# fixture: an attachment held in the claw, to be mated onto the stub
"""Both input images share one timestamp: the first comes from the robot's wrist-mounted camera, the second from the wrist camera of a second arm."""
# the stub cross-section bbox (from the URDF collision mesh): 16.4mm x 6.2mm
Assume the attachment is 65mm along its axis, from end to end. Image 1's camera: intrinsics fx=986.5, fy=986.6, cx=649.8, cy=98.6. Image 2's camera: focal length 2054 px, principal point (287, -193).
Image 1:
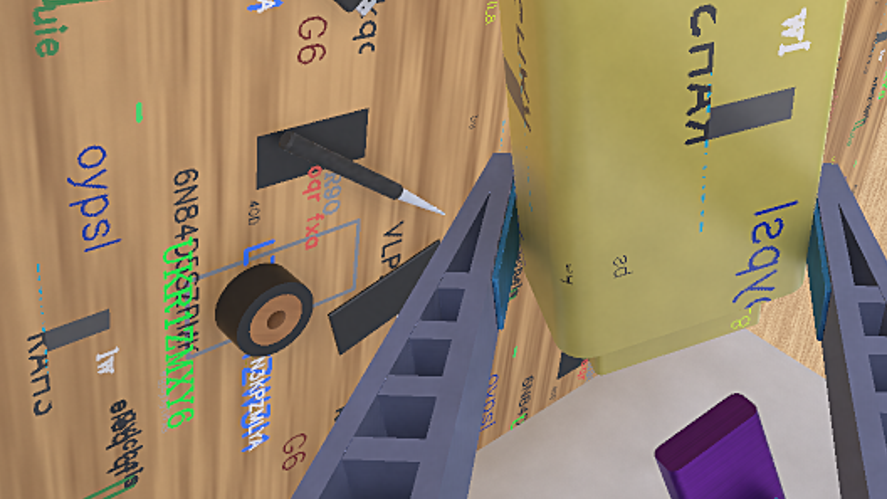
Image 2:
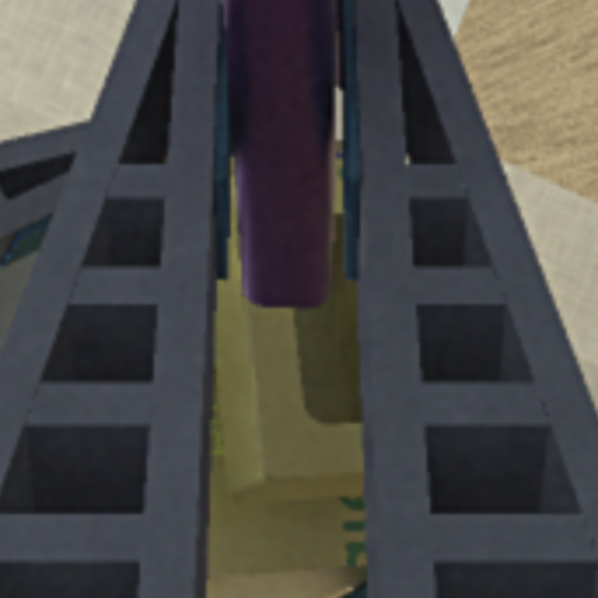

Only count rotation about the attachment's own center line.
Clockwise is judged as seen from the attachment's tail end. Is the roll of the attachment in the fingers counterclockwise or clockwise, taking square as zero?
counterclockwise

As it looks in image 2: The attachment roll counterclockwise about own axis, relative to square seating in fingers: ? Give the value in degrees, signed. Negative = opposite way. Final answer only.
-25

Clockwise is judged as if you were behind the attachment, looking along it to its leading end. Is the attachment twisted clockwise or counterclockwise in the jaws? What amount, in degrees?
counterclockwise, 25 degrees

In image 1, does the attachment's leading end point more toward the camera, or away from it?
away

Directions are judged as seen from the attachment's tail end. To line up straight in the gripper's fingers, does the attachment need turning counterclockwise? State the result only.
no
